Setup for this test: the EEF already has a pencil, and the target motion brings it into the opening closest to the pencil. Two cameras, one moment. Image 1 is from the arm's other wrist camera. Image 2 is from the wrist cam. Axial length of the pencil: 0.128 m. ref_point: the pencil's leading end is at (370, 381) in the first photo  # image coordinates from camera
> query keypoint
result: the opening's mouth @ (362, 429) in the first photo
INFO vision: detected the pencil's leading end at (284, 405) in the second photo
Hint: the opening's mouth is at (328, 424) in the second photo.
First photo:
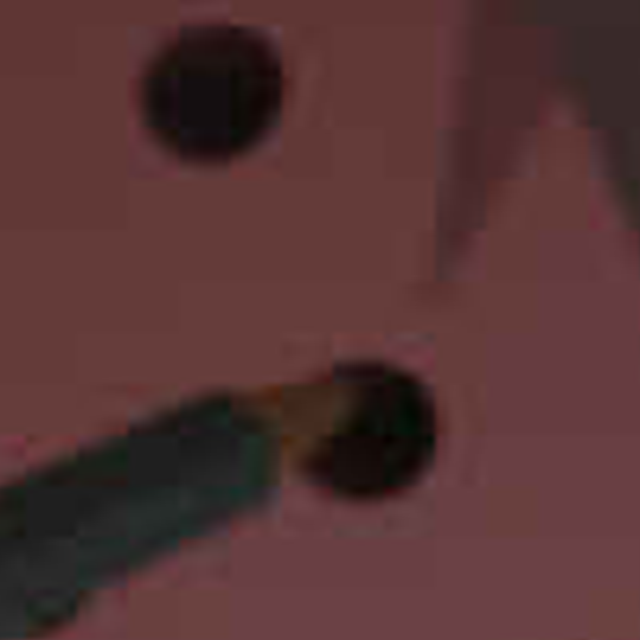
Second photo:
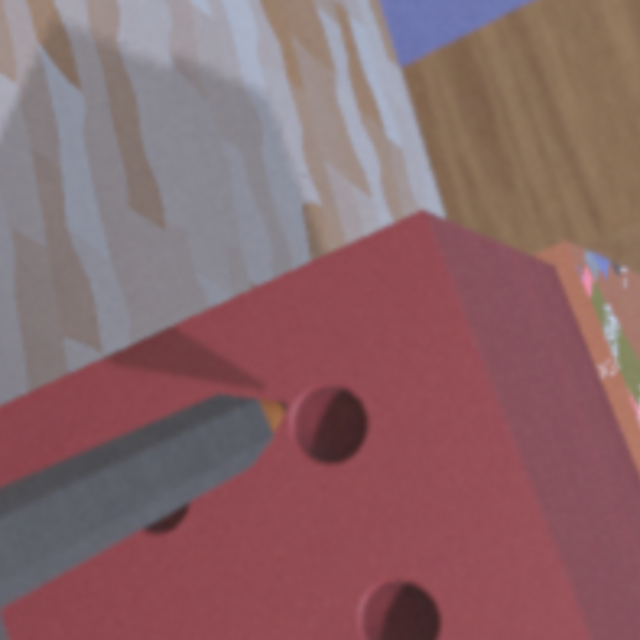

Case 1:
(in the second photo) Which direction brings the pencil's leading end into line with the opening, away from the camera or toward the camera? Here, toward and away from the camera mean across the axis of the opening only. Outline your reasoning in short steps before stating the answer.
The second photo: leading end at (284, 405), opening at (328, 424)
The first photo: leading end at (370, 381), opening at (362, 429)
Let g be the gap along the axis, d the offset away from the second photo's camera, and s the offset downward in the second photo
s ≈ -1.2 mm
In the second photo it looks 5.0 mm out along the axis: 0.4 g + 0.92 d + 0.01 s = 5.0
In the first photo it looks -1.3 mm out along the axis: 0.26 g - 0.42 d + 0.87 s = -1.3
Solving: g = 4.6 mm, d = 3.5 mm
Answer: Toward
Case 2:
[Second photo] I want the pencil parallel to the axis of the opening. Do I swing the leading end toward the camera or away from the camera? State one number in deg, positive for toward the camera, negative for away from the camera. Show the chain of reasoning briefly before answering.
Leading end at (284, 405)
50 mm back along its center line: (131, 481)
If it were straight, that would be at (51, 364)
The difference has a component of 90.0 px toward the camera
At about 9.76 px/mm, that's 90.0 / 9.76 = 9.2 mm
Its tail end leans asin(9.2 / 50) = 11° that way, so its leading end points away from the camera
Answer: 11
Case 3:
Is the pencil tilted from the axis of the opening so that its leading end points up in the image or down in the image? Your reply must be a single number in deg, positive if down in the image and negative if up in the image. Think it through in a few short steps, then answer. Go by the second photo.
Leading end at (284, 405)
50 mm back along its center line: (131, 481)
If it were straight, that would be at (51, 364)
The difference has a component of 100.5 px down in the image
At about 11.14 px/mm, that's 100.5 / 11.14 = 9.0 mm
Its tail end leans asin(9.0 / 50) = 10° that way, so its leading end points up in the image
Answer: -10
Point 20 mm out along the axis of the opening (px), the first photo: (268, 458)
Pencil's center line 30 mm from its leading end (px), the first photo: (109, 508)
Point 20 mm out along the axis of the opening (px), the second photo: (250, 411)
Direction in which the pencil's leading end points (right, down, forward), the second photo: [0.46, -0.11, 0.88]
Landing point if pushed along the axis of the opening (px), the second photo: (301, 409)
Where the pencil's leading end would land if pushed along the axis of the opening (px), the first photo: (390, 375)
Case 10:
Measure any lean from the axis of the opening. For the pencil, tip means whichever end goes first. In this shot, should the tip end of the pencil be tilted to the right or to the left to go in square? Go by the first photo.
It should be tilted to the left.
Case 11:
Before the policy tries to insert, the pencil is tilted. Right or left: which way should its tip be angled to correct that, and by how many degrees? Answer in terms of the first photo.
Left, 11 degrees
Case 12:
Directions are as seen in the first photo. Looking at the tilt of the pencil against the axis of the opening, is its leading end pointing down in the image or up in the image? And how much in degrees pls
Up, 10°
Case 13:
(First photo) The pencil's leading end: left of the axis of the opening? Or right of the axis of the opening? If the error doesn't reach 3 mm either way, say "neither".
neither
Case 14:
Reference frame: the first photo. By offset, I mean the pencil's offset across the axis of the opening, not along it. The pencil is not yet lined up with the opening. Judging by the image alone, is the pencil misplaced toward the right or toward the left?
Toward the right
